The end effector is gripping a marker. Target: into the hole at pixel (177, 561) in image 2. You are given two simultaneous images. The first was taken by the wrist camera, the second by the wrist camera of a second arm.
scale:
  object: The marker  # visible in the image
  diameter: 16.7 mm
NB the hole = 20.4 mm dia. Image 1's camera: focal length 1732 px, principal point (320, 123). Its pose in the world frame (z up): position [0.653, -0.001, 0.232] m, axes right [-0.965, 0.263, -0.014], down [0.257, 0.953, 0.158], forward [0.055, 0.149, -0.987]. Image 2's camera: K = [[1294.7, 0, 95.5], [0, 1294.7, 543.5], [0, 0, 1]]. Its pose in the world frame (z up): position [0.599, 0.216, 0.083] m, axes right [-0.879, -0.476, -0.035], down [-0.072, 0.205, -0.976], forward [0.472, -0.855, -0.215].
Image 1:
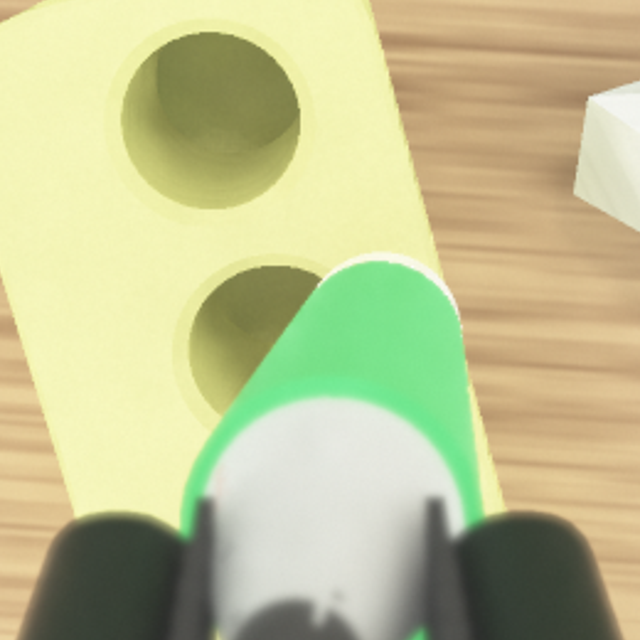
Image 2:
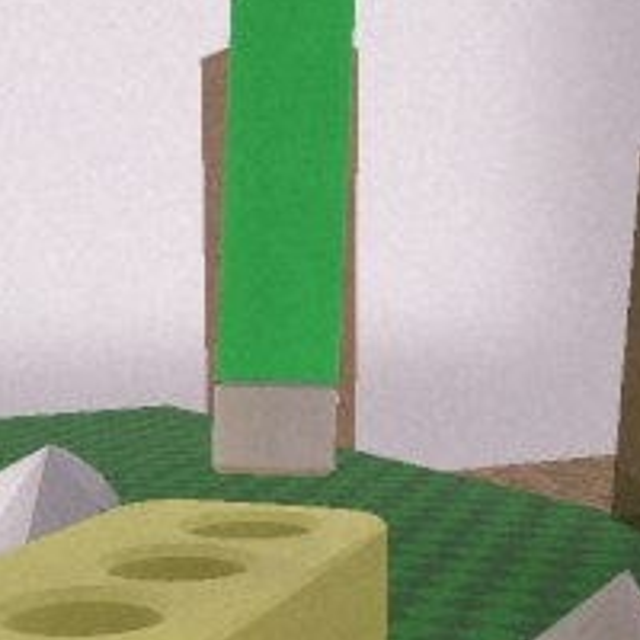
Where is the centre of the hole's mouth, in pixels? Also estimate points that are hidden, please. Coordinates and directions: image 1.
(275, 355)

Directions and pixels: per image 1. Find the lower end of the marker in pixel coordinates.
(382, 329)

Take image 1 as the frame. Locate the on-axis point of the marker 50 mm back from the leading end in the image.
(362, 406)

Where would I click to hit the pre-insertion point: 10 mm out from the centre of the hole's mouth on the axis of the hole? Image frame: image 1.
(272, 382)

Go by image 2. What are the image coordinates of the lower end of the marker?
(272, 474)

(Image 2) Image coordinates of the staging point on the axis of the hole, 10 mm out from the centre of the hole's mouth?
(175, 492)

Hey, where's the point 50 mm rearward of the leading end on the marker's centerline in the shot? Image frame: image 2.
(288, 105)

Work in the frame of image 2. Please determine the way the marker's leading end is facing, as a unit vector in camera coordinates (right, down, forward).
[-0.04, 1.00, 0.07]

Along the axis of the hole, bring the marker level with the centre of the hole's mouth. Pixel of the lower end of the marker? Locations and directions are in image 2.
(272, 563)

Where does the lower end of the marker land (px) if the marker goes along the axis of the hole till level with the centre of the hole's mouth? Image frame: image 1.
(380, 299)

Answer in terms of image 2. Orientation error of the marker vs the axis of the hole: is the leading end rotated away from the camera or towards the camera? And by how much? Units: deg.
Towards, 9°

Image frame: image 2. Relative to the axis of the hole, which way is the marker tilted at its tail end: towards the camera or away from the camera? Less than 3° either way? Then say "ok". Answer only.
Away

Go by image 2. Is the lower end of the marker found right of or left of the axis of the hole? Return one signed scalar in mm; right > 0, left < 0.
13.4

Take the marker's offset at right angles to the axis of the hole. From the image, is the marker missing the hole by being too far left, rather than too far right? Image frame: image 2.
No

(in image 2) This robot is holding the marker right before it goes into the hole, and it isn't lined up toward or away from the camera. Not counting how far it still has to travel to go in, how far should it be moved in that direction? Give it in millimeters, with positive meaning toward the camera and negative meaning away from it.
-2.2 mm

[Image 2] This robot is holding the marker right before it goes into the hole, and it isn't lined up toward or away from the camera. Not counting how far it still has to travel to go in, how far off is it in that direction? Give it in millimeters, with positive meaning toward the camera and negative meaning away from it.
+2.2 mm

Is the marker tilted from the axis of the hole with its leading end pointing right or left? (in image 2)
Left

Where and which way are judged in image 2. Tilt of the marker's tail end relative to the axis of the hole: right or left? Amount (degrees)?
Right, 3°
